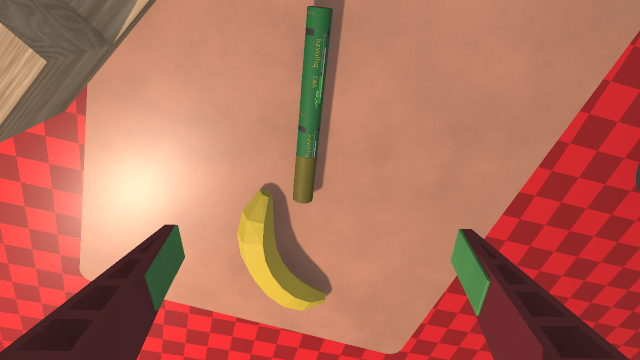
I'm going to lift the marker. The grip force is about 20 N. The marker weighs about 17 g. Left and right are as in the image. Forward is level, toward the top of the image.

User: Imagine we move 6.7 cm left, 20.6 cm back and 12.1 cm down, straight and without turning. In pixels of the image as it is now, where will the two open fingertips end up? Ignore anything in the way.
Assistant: (197, 335) and (294, 337)

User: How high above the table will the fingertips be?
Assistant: 4.0 cm

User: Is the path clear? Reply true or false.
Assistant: true
